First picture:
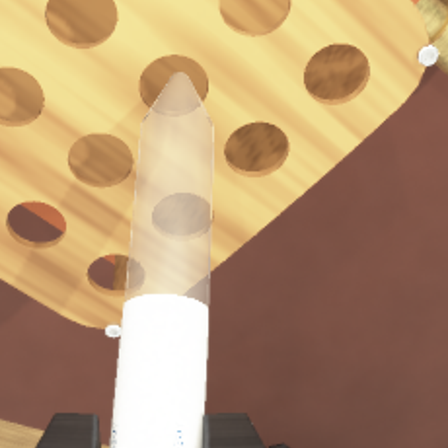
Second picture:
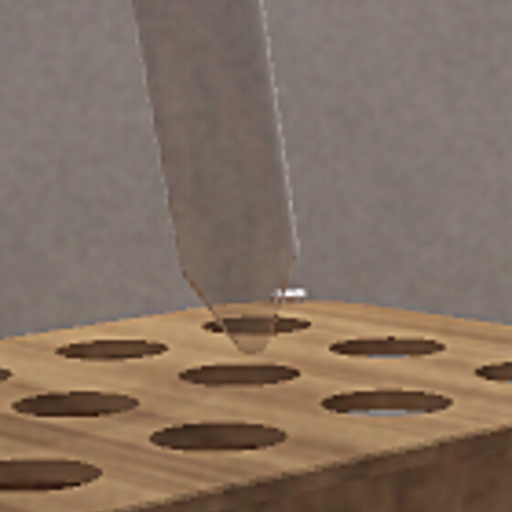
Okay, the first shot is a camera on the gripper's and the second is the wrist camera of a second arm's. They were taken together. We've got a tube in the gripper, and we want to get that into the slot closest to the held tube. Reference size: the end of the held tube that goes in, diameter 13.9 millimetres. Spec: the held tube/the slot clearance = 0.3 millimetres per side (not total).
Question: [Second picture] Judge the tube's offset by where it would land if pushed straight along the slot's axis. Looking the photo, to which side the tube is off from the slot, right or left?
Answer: Right
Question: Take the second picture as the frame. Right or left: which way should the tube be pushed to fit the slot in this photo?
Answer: It should be pushed to the left.
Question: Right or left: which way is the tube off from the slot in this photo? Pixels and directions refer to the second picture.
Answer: It's off to the right.
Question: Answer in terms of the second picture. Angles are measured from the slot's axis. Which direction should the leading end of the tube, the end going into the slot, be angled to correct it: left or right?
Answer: left
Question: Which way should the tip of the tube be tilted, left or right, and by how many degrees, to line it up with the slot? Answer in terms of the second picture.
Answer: Left, 7 degrees
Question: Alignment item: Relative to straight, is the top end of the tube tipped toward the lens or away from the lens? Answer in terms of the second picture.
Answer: The top end is tipped 23° toward the lens.
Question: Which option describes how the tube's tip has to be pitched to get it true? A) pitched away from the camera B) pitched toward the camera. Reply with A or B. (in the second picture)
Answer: B
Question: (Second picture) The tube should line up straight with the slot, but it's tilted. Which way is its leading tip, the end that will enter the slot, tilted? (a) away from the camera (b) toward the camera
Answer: a
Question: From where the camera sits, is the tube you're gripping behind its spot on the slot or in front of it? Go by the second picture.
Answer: Behind
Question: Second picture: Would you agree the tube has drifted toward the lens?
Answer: No
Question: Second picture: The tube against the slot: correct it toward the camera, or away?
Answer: toward the camera
